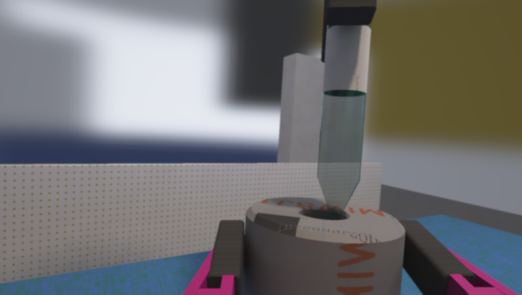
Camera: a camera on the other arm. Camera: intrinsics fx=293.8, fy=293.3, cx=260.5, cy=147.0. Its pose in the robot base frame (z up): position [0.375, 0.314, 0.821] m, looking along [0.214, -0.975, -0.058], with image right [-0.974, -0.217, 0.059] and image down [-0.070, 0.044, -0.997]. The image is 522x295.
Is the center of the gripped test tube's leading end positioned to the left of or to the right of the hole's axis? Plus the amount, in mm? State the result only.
Right, 5 mm

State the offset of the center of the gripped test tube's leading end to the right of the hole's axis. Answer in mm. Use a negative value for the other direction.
5

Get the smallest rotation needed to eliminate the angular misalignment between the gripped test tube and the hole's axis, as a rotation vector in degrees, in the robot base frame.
[0, 0, 0]

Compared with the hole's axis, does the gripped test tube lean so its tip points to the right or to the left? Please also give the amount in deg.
0°

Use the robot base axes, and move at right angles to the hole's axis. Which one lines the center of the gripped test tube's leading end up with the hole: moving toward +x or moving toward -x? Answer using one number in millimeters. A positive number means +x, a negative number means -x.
5

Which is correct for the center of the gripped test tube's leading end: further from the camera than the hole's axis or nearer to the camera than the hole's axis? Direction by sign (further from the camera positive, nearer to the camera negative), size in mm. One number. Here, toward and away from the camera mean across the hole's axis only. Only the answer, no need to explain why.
-2

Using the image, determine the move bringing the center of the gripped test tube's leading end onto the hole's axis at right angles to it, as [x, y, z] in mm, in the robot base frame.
[5.1, -1.6, -0.1]

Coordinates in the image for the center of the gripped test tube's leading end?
(335, 214)

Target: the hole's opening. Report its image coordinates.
(322, 212)

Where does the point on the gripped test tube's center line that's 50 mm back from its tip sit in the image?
(344, 90)

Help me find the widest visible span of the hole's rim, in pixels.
49 px

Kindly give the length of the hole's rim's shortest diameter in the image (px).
11 px

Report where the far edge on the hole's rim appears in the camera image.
(323, 207)

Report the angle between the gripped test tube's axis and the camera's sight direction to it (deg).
77°

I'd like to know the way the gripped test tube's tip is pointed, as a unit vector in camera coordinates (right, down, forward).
[-0.06, 1.00, 0.03]

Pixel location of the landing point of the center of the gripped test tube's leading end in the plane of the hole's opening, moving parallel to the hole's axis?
(335, 215)

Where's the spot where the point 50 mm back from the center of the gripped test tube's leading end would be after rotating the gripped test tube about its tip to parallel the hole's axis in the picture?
(344, 90)
